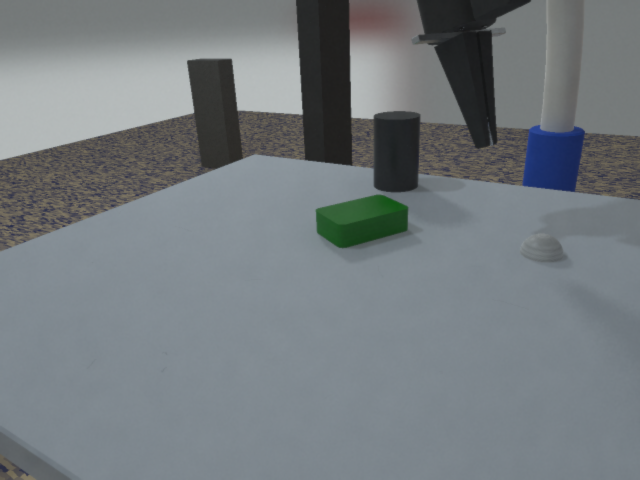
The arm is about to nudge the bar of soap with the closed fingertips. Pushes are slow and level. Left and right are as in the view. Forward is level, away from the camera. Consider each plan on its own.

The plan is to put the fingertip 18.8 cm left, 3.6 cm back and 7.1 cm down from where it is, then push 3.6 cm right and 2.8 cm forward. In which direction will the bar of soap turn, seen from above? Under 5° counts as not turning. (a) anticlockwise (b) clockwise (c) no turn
c

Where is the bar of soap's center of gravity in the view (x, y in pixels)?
(361, 219)

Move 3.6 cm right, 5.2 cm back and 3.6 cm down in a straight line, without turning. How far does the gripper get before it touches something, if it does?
All the way
